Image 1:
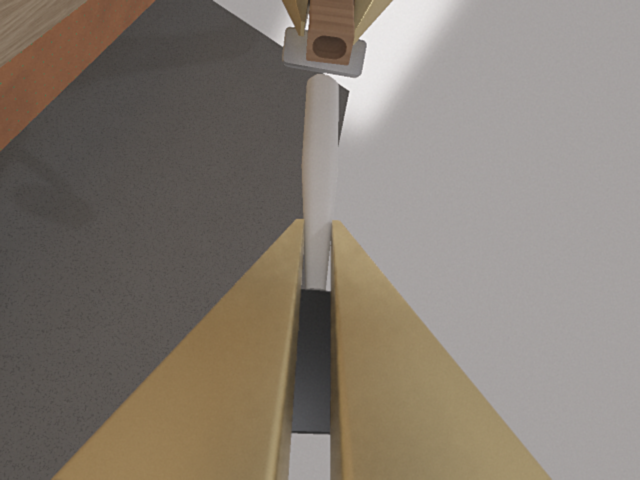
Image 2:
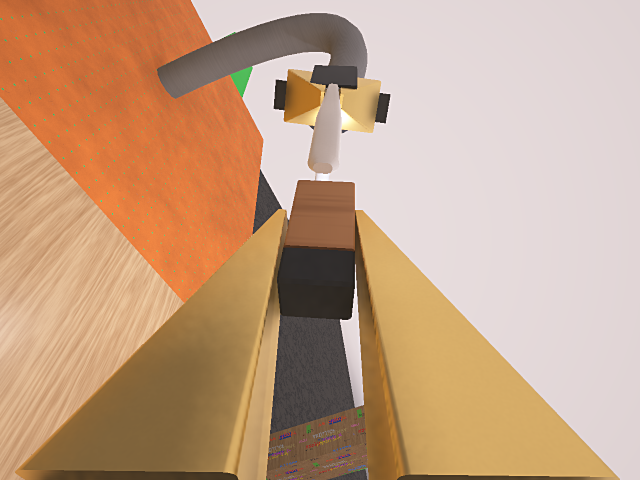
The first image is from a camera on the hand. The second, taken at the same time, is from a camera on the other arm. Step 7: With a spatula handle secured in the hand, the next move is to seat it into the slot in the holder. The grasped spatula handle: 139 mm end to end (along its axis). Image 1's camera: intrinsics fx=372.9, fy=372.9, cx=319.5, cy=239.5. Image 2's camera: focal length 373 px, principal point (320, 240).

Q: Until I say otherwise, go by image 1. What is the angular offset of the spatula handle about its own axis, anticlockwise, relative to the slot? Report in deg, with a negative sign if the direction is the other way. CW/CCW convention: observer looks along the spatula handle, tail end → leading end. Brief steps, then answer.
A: Across its leading end, its midline runs from (313, 78) to (332, 80)
Matched to the slot, that would run from (313, 78) to (332, 80)
So it's rolled about 0°
Answer: 0
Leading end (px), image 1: (322, 79)
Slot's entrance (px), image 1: (329, 47)
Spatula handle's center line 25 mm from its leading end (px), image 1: (321, 120)
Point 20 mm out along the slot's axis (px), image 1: (328, 75)
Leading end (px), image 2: (322, 168)
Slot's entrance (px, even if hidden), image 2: (325, 199)
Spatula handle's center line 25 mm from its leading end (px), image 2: (326, 141)
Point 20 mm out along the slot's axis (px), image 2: (328, 172)
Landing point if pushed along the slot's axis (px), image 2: (318, 198)
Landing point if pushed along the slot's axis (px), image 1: (323, 47)
